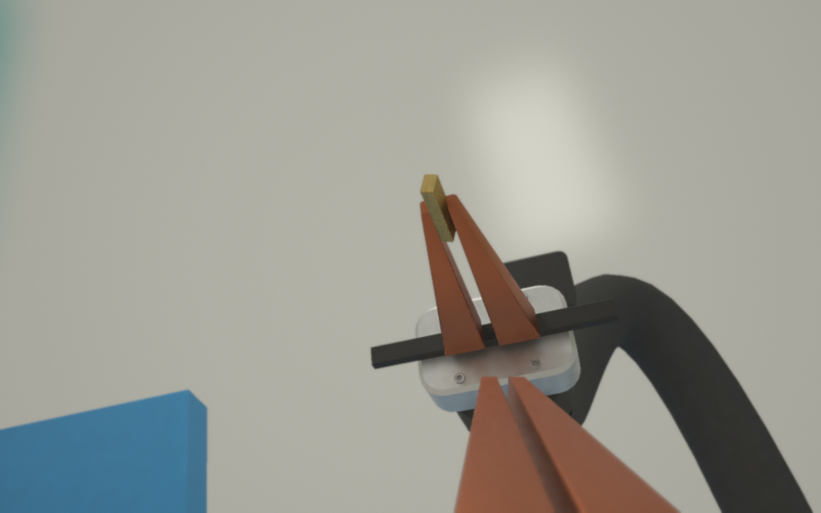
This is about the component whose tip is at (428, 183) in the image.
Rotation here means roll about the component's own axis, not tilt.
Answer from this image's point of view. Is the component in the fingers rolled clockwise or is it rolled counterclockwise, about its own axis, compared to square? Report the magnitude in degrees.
Clockwise, 18°
